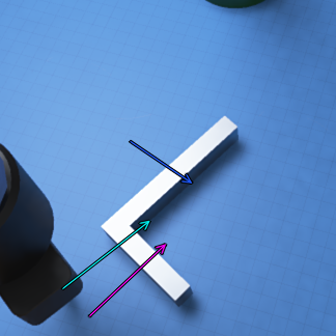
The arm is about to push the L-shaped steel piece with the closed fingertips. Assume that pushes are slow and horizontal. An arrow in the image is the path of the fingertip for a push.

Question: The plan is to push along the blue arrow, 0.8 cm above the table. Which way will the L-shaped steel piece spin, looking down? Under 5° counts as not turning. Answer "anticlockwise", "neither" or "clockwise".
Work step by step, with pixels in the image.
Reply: The push goes from (130, 141) to (191, 182).
In the image, it goes mostly right.
The center of mass is at (167, 208).
The push's line passes above the center of mass.
Pushing right, above the center of mass, turns it clockwise.
Answer: clockwise
